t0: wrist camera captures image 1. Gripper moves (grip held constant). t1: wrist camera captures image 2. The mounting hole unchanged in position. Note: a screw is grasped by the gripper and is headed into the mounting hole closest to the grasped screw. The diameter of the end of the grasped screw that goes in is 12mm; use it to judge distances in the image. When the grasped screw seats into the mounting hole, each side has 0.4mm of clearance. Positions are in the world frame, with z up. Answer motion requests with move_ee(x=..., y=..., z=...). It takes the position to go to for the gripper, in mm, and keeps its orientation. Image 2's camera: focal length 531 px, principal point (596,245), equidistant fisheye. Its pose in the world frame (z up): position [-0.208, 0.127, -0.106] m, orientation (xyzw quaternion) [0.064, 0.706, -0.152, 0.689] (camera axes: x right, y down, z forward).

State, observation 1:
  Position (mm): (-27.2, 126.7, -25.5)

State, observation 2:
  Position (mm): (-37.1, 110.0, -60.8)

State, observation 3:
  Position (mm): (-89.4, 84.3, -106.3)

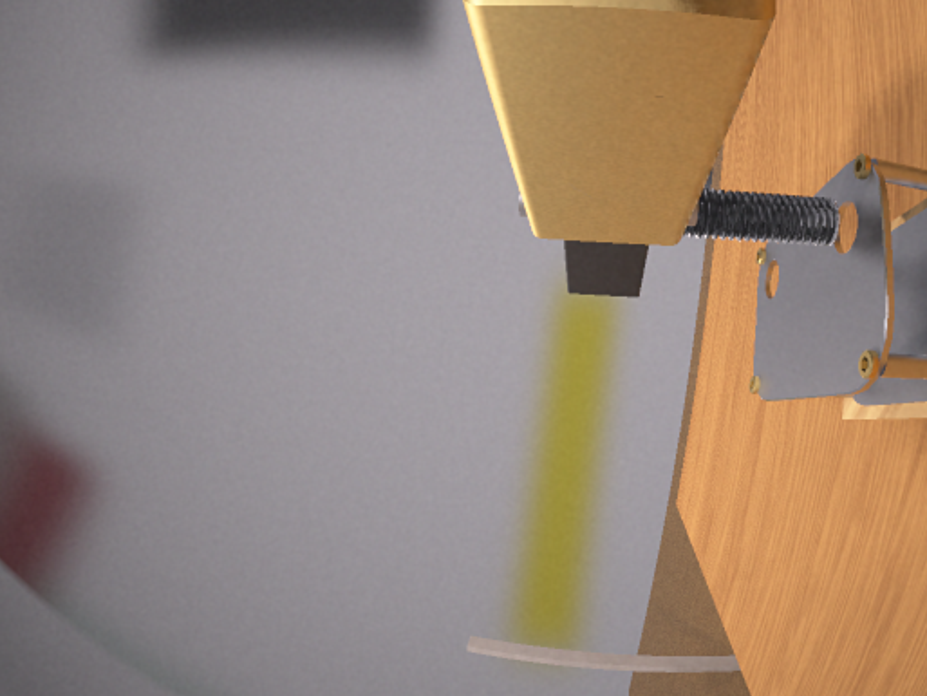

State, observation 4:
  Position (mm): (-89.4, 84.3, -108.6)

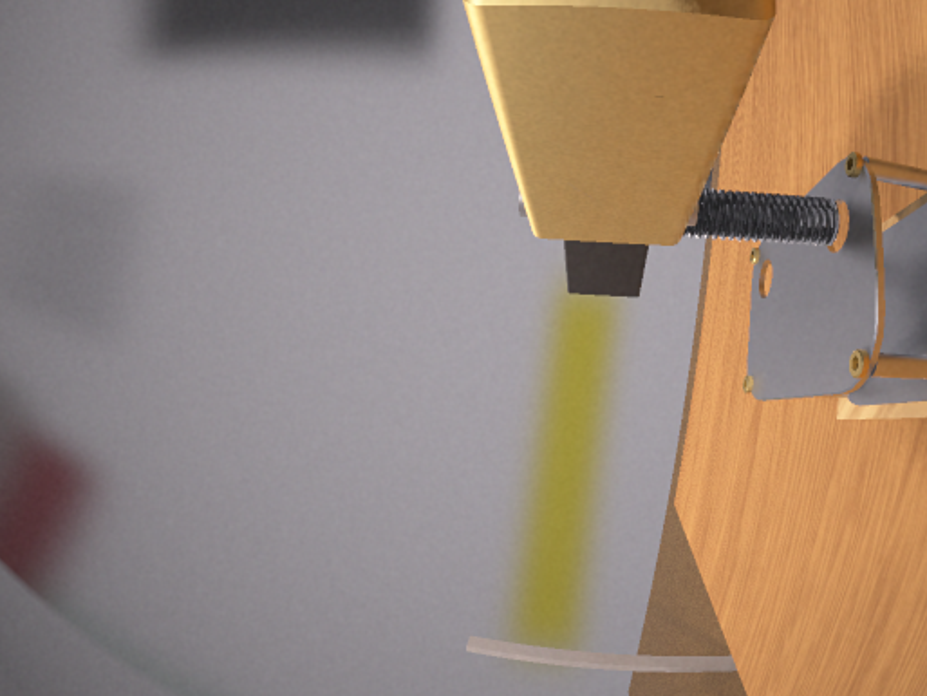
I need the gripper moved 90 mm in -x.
move_ee(x=-179.4, y=84.3, z=-108.6)
